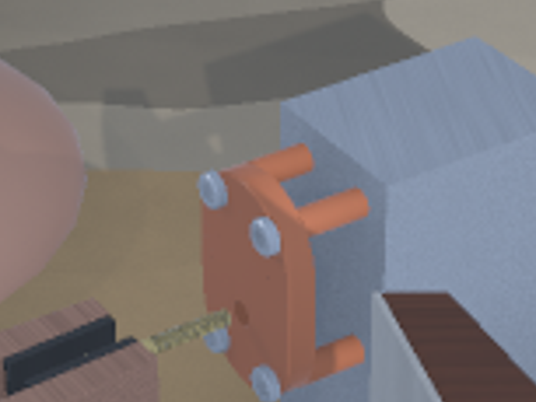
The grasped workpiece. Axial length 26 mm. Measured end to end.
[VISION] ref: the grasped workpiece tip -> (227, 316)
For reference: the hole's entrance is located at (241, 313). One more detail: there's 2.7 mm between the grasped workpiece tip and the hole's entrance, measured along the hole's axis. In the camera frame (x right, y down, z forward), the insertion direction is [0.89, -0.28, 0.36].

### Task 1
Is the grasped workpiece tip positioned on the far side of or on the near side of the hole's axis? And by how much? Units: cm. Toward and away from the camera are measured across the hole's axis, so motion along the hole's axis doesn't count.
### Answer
0.03 cm to the near side

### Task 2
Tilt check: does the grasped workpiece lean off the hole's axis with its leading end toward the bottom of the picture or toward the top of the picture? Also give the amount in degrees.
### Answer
0.4° up
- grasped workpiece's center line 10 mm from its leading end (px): (173, 337)
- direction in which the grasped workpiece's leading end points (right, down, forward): [0.89, -0.29, 0.36]
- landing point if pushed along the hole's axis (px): (241, 311)
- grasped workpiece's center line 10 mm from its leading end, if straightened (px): (173, 337)
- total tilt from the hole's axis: 0.4°
